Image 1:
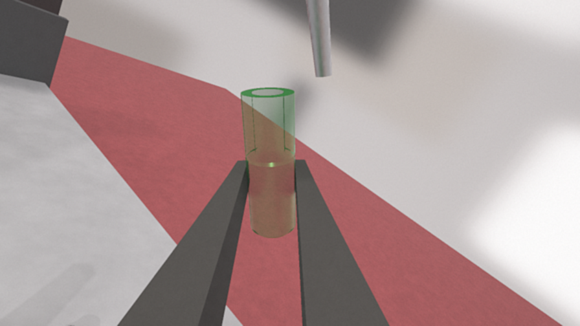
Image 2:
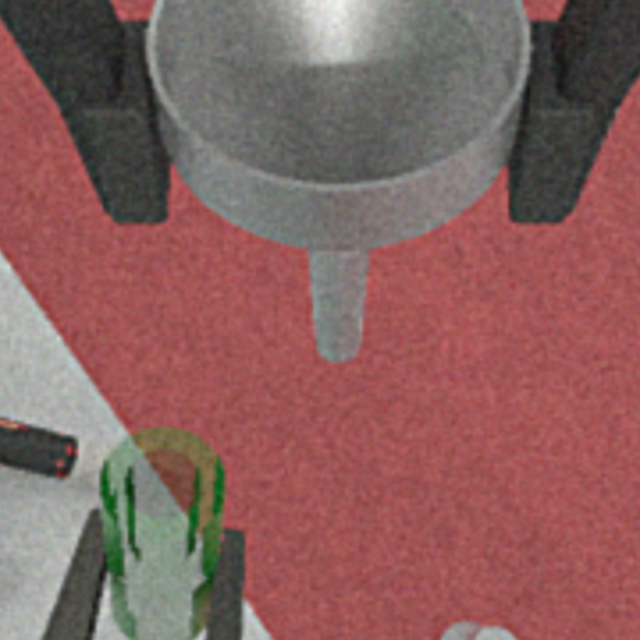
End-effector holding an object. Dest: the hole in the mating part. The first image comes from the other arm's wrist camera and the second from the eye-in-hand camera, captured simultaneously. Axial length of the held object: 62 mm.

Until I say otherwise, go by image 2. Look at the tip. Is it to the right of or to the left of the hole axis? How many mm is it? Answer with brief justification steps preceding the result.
Tip at (338,343), hole at (163,483)
Gap along the axis ≈ 1.2 mm
Pushed straight in, it lands at (337,347)
Its miss has a component of 153.0 px right
Scale that way ≈ 7.12 px/mm
Offset = 153.0 / 7.12 = 21.5 mm
=> Right, 21.5 mm
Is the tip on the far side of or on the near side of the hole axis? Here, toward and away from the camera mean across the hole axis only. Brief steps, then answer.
Image 2: tip at (338,343), hole at (163,483)
Image 1: tip at (323,75), hole at (267,92)
Let g be the gap along the axis, d the offset away from image 2's camera, and s the offset to the right in image 2
s ≈ 21.5 mm
In image 2 it looks 20.5 mm out along the axis: 0.41 g + 0.9 d - 0.14 s = 20.5
In image 1 it looks 5.8 mm out along the axis: 0.98 g + 0.19 d - 0.01 s = 5.8
Solving: g = 1.2 mm, d = 25.6 mm
=> Far side
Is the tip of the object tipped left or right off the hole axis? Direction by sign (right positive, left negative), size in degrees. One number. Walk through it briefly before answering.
Tip at (338,343)
50 mm back along its center line: (338,113)
If it were straight, that would be at (394,116)
The difference has a component of 55.7 px left
At about 9.05 px/mm, that's 55.7 / 9.05 = 6.2 mm
Its back end leans asin(6.2 / 50) = 7° that way, so its tip points right
=> 7
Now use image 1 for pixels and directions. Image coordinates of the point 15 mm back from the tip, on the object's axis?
(320,34)
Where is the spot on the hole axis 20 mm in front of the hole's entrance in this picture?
(264,23)
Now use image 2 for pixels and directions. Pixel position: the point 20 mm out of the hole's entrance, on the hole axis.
(163,417)
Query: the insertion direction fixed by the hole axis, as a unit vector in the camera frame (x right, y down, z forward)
[-0.12, 0.43, 0.89]
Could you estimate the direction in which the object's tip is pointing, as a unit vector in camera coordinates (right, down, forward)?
[0.00, 0.44, 0.90]
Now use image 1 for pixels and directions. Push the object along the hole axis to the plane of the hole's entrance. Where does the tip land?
(323,78)
